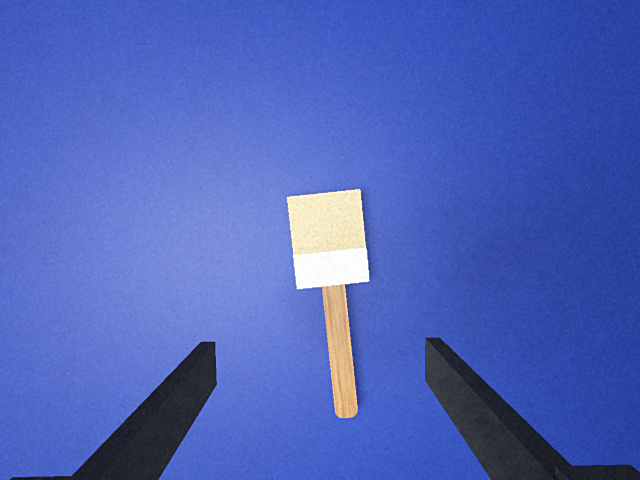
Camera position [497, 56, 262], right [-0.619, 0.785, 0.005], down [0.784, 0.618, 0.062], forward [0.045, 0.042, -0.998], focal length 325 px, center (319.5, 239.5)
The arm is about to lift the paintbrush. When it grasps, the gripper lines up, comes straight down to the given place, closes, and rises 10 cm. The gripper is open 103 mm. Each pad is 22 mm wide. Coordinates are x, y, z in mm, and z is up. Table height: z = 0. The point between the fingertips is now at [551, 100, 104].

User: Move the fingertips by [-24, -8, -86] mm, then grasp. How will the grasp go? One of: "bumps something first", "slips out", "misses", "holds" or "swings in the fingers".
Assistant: misses

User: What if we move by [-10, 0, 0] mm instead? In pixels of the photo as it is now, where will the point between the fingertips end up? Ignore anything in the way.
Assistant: [333, 343]

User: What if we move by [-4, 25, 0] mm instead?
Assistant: [364, 382]

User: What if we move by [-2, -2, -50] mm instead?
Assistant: [319, 322]

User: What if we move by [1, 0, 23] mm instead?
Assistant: [320, 385]
